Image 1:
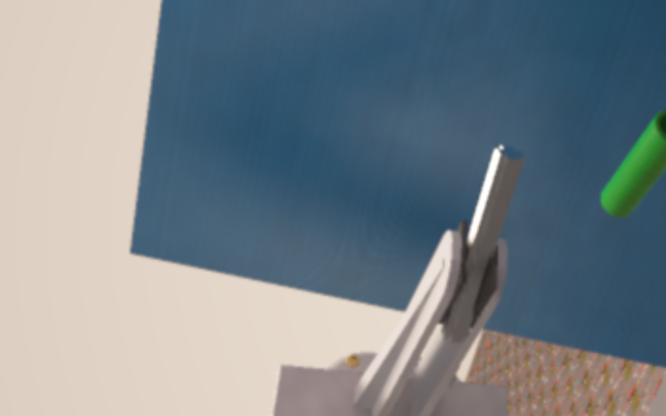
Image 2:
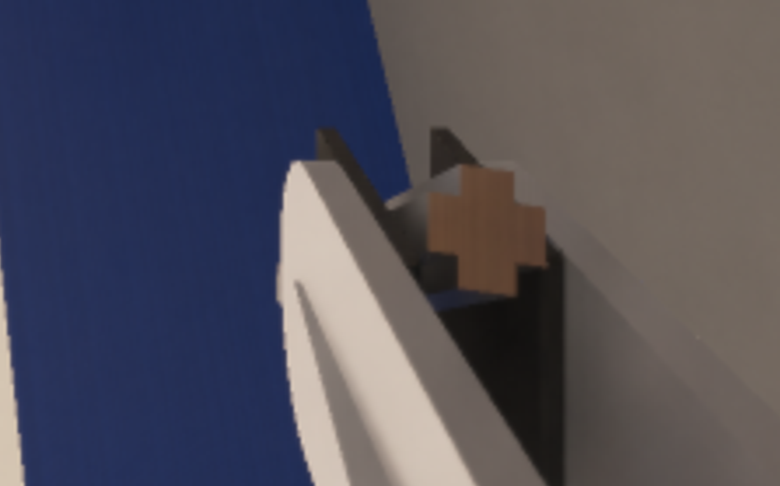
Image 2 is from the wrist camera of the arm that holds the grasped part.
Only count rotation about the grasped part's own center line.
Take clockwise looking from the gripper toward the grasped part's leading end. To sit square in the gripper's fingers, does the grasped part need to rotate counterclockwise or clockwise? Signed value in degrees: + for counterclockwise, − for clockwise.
8
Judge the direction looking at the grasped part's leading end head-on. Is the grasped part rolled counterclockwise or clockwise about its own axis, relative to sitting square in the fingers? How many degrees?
8° counterclockwise
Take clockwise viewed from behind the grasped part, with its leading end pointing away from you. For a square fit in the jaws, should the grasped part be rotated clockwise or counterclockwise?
counterclockwise
